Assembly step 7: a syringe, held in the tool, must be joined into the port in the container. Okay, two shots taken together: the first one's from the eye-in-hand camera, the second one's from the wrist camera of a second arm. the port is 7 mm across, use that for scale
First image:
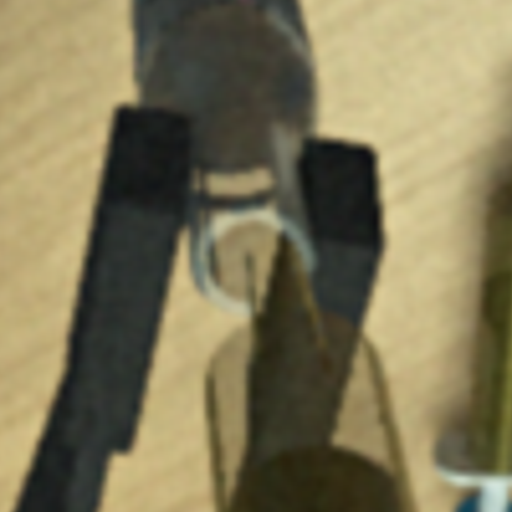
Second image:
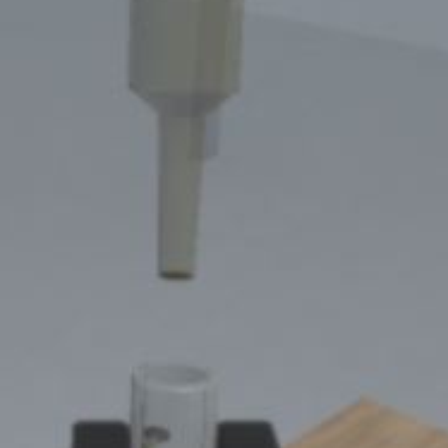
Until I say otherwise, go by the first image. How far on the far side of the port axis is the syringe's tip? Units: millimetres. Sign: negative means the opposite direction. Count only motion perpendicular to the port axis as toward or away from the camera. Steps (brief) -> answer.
The first image: leading end at (274, 260), port at (251, 261)
The second image: leading end at (176, 275), port at (175, 374)
Let g be the gap along the axis, d the offset away from the first image's camera, and s the offset to the right in the first image
s ≈ 1.7 mm
In the first image it looks 0.1 mm out along the axis: 0.41 g + 0.91 d - 0.01 s = 0.1
In the second image it looks 11.1 mm out along the axis: 0.95 g - 0.29 d + 0.14 s = 11.1
Solving: g = 10.1 mm, d = -4.4 mm
Answer: -4.4
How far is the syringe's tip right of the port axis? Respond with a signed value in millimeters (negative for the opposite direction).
1.7
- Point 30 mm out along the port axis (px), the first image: (277, 441)
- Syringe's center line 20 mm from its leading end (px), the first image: (294, 381)
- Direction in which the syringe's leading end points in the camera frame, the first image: [-0.02, -0.37, 0.93]
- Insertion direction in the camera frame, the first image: [-0.02, -0.37, 0.93]
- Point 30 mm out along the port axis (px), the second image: (185, 105)
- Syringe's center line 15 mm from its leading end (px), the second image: (181, 144)
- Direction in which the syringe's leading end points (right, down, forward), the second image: [-0.01, 0.97, 0.24]
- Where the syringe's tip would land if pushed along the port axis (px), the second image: (173, 361)
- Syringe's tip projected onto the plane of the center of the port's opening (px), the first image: (265, 207)
